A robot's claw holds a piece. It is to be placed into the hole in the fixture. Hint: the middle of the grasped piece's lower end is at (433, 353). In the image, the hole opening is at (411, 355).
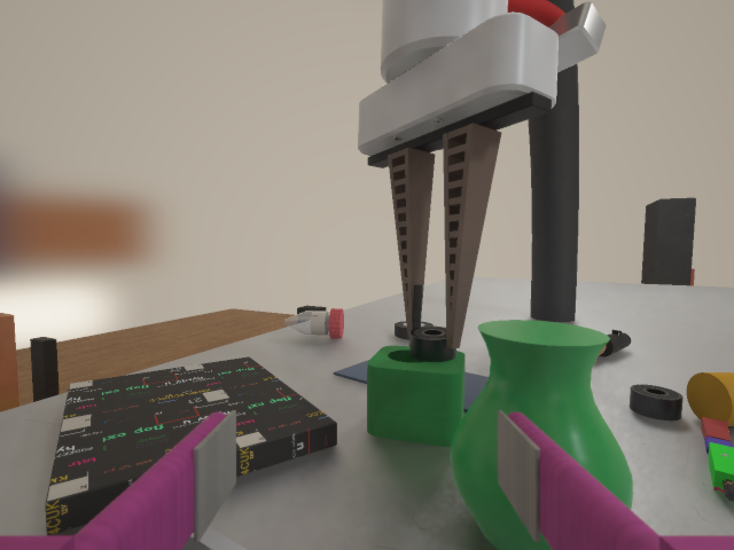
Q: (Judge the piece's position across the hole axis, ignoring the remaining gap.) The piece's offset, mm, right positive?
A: 12 mm
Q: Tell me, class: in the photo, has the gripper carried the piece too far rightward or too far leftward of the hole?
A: It has carried it too far rightward.
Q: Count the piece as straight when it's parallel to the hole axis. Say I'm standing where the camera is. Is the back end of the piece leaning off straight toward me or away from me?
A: Toward
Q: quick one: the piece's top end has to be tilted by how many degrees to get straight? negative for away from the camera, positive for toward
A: -5°
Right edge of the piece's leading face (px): (456, 354)
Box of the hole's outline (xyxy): [387, 349, 434, 362]
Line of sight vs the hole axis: 74°
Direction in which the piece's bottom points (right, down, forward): [0.02, 0.99, 0.16]
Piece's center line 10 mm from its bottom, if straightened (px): (433, 336)
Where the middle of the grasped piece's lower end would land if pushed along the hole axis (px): (432, 356)
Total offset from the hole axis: 12 mm
